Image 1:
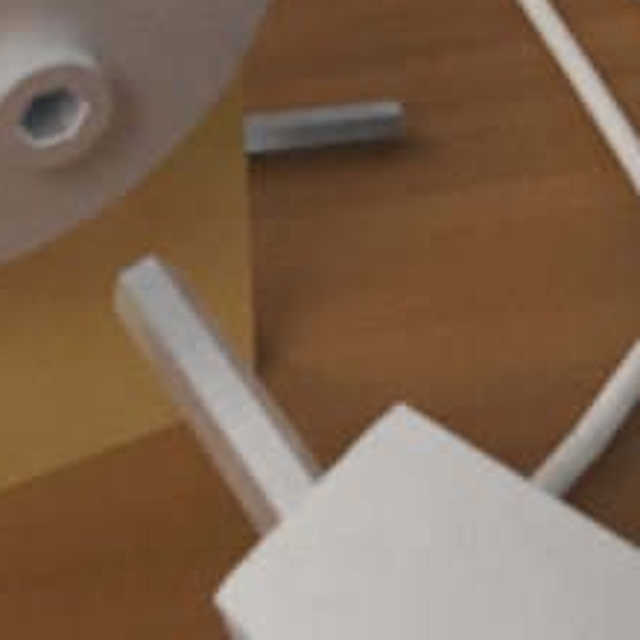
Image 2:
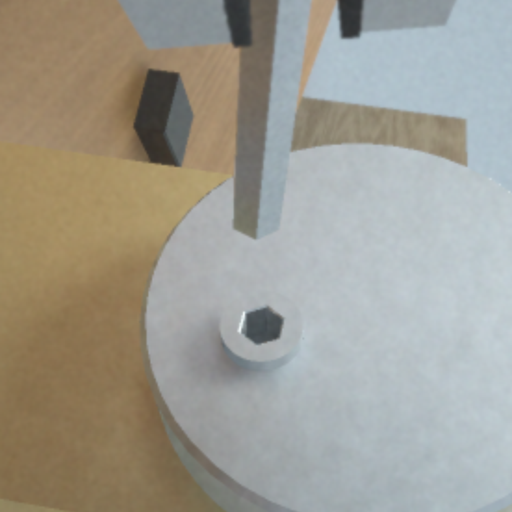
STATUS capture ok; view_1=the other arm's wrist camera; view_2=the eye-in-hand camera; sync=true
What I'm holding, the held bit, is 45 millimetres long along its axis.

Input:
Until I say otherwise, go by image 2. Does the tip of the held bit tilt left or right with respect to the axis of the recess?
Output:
Left

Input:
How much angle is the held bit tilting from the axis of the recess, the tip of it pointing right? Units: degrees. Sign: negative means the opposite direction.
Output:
-5
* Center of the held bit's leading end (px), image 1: (144, 284)
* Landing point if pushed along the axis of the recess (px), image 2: (261, 324)

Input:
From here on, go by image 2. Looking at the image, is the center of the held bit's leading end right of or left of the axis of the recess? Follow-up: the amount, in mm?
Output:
0.0 mm
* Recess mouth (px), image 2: (261, 324)
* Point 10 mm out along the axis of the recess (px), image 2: (259, 286)
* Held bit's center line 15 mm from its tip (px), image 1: (219, 395)
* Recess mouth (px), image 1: (52, 116)

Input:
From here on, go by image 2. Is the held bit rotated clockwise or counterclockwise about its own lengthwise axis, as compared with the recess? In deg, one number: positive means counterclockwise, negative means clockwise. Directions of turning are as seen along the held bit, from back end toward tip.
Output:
13

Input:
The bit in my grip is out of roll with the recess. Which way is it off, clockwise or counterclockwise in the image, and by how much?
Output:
Counterclockwise, by 13°.
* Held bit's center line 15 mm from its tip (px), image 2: (263, 130)
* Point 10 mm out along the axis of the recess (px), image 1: (88, 183)
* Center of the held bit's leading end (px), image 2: (255, 220)

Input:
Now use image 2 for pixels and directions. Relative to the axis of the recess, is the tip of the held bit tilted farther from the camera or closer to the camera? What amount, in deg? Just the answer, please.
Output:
4° farther

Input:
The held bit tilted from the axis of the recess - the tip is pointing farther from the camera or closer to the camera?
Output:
Farther
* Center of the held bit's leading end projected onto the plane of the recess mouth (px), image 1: (51, 116)
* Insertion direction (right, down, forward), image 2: [-0.02, 0.54, 0.84]

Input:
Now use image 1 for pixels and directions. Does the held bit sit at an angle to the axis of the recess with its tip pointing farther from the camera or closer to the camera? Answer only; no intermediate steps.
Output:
Farther
